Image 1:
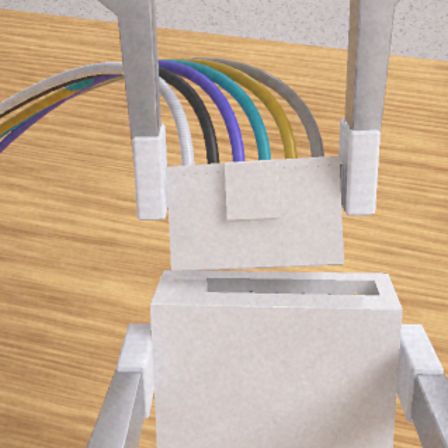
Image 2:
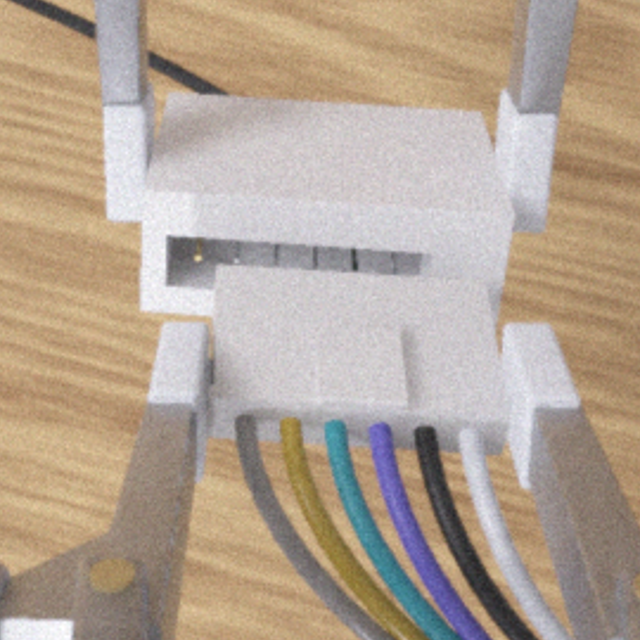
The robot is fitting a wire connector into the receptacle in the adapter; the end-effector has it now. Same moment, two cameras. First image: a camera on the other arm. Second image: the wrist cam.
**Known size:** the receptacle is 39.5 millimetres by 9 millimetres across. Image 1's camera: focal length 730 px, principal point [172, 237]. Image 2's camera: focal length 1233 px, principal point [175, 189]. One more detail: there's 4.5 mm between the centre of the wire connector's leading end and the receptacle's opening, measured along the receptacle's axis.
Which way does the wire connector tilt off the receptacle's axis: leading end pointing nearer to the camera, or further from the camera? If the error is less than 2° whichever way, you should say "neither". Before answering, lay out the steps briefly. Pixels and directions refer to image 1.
If it were straight, the wire connector would be seen about 69° from end-on
It's seen about 87° from end-on
Its rear end leans 87 - 69 = 18° further from the camera, so its leading end points nearer to the camera
So: Nearer

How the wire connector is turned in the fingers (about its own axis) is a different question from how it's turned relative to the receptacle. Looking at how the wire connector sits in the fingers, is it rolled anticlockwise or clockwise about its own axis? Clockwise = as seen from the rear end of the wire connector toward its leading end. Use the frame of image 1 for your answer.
Clockwise

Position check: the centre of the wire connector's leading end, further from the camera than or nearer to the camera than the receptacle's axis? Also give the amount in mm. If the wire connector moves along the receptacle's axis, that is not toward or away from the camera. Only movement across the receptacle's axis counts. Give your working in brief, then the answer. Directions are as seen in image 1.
Image 1: leading end at [257, 267], receptacle at [289, 286]
Image 2: leading end at [346, 290], receptacle at [295, 270]
Let g be the gap along the axis, d the offset away from image 1's camera, and s the offset to the right in image 1
s ≈ -7.6 mm
In image 1 it looks 4.1 mm out along the axis: 0.93 g + 0.38 d + 0.01 s = 4.1
In image 2 it looks 2.8 mm out along the axis: 0.5 g + 0.87 d - 0.06 s = 2.8
Solving: g = 4.4 mm, d = 0.1 mm
So: 0.1 mm further

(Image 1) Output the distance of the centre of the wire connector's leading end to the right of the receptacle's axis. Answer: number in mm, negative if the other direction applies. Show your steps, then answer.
Leading end at [257, 267], receptacle at [289, 286]
Gap along the axis ≈ 4.5 mm
Pushed straight in, it lands at [257, 285]
Its miss has a component of 32.8 px to the left
Scale that way ≈ 4.33 px/mm
Offset = 32.8 / 4.33 = 7.6 mm
So: -7.6

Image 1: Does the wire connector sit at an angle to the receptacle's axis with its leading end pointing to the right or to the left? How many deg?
3° right

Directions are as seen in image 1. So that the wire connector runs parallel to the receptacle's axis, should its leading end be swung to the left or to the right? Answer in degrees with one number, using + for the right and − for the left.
-3
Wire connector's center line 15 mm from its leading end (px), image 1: [254, 202]
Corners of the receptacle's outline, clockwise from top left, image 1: [206, 277], [374, 280], [380, 295], [203, 292]
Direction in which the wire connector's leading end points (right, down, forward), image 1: [0.05, 1.00, 0.01]
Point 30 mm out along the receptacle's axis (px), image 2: [294, 385]
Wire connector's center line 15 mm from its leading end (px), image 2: [353, 371]
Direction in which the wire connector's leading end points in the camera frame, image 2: [0.04, -0.69, 0.72]
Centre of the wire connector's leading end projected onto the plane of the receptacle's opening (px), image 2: [345, 275]

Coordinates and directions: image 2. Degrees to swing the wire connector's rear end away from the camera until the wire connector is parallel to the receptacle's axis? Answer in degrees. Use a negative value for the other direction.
-18

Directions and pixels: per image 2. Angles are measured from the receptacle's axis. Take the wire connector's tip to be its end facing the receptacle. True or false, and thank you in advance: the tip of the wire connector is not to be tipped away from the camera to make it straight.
False
